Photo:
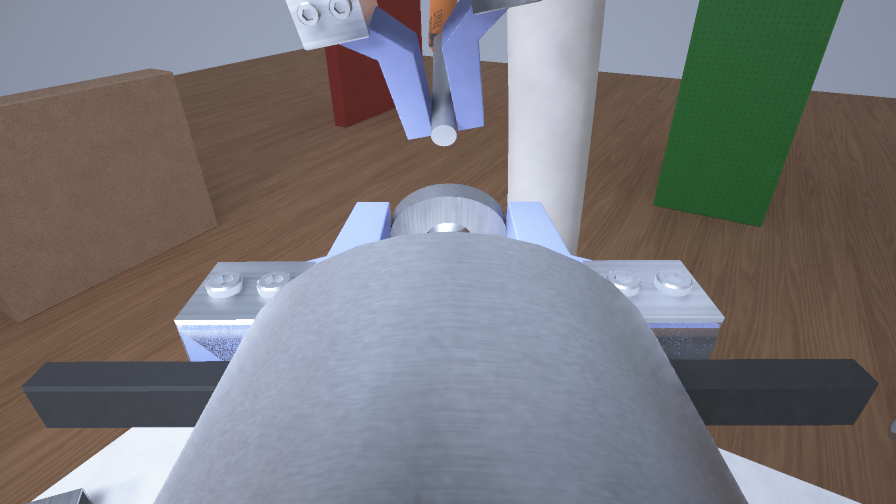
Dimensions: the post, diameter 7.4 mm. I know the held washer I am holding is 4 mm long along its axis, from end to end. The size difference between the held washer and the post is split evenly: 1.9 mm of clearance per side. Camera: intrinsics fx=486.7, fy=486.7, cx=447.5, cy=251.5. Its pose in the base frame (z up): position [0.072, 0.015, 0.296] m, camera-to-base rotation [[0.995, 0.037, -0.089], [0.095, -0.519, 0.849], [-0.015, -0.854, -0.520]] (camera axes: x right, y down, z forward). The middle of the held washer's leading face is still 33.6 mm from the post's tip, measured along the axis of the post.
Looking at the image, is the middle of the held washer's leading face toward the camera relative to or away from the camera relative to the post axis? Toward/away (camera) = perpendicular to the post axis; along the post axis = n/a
away
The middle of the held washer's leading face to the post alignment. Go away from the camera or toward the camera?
toward
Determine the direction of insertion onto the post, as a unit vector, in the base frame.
[-0.09, 0.94, 0.32]
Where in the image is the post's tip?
[443, 135]
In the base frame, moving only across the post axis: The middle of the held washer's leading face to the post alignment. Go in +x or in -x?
-x
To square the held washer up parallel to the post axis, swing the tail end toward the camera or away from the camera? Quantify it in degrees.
0°
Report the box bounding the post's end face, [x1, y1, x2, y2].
[431, 125, 456, 146]
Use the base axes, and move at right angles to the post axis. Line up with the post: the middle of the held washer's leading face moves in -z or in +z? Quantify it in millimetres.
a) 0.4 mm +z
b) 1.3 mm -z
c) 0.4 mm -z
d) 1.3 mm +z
d
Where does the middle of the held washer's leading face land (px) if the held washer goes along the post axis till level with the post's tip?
[447, 139]
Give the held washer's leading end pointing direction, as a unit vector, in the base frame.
[-0.09, 0.94, 0.32]
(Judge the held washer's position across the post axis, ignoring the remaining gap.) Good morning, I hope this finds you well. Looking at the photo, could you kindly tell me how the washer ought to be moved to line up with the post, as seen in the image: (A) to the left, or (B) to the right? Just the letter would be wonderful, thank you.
A
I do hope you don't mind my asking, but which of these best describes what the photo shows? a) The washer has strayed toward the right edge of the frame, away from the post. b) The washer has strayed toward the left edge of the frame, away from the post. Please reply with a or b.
a
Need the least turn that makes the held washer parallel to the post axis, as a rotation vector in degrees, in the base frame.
[0, 0, 0]
